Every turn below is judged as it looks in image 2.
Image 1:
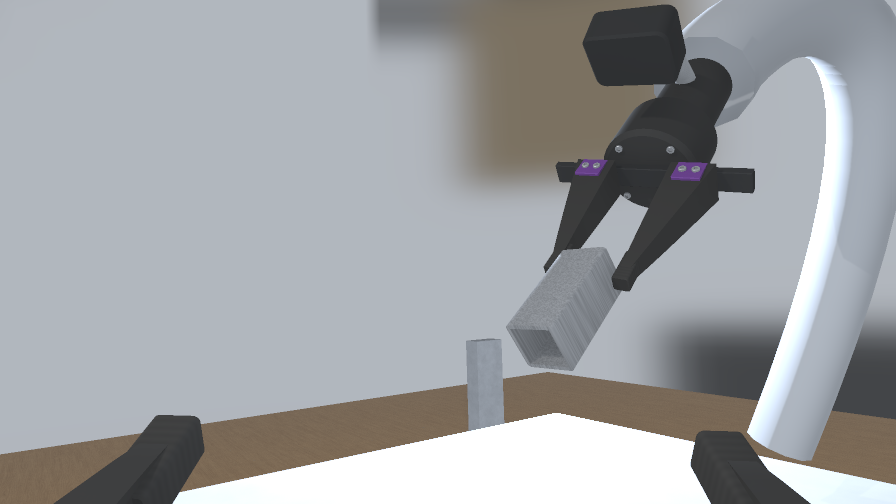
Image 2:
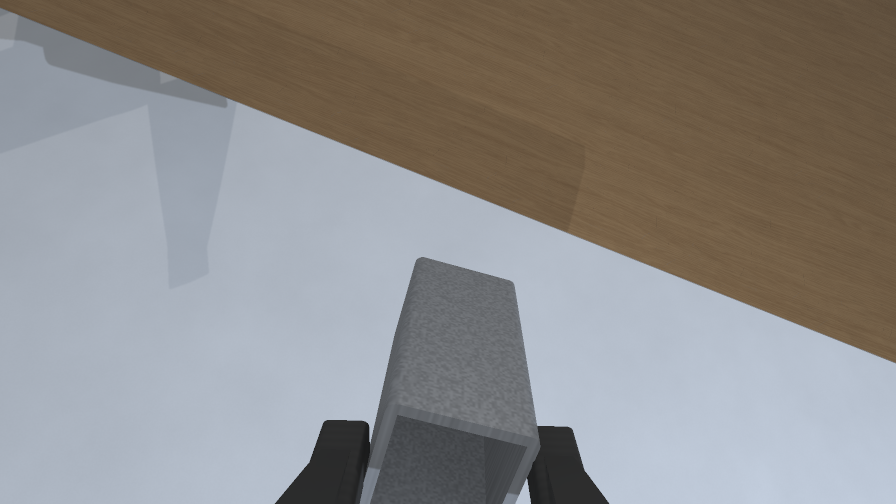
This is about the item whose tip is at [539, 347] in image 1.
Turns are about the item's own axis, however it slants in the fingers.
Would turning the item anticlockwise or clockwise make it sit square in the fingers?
anticlockwise

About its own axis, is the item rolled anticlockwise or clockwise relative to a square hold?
clockwise
